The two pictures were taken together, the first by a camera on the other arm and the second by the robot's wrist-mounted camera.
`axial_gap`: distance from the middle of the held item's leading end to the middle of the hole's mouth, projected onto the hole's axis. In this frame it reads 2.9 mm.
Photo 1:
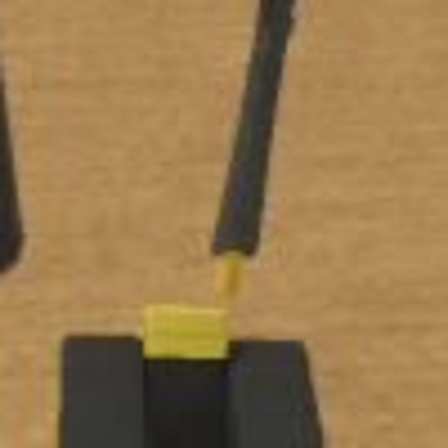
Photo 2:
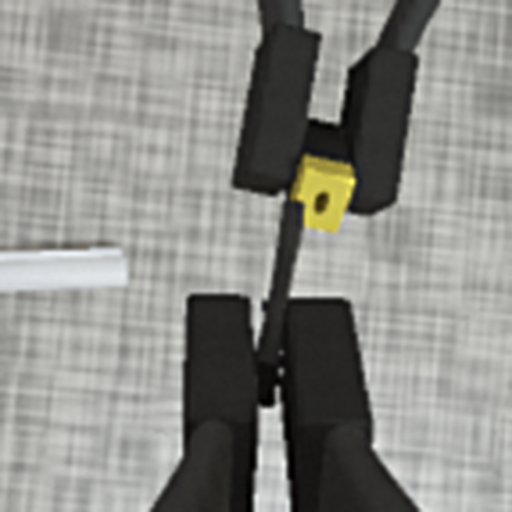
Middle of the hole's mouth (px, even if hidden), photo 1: [183, 313]
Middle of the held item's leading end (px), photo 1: [226, 291]
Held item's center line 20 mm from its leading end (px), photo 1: [254, 132]
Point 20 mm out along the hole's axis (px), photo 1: [187, 150]
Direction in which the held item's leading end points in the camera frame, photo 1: [-0.19, 0.97, -0.14]
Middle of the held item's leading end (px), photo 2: [294, 207]
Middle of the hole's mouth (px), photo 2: [321, 202]
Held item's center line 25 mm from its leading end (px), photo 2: [282, 277]
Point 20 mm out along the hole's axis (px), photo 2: [331, 261]
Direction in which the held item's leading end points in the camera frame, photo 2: [0.19, -0.44, 0.88]
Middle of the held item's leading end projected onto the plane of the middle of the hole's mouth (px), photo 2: [293, 199]
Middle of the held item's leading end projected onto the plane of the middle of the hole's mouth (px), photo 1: [226, 315]
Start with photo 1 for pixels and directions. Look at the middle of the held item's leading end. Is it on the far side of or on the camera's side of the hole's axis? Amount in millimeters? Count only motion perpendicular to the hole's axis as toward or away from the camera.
1.0 mm to the far side
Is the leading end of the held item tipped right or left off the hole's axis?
Left
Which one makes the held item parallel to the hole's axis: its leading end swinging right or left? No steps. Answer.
Right
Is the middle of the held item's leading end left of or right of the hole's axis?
Right
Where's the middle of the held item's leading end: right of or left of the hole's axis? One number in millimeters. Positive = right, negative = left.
5.1
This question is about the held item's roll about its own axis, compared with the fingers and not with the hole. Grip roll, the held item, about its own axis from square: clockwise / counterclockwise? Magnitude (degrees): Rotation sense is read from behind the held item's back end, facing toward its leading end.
Hard to tell from this view: somewhere between 20° clockwise and 20° counterclockwise. I'd look again from closer, or from another side.
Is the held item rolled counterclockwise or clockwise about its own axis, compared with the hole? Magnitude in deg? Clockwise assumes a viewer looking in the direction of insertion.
Can't tell exactly from this view: somewhere between 23° clockwise and 17° counterclockwise. A closer look or another angle would help.
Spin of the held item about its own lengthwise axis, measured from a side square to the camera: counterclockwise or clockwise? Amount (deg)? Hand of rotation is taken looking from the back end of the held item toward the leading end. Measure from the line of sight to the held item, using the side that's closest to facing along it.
Can't tell exactly from this view: somewhere between 0° and 58° counterclockwise. I'd look again from closer, or from another side.
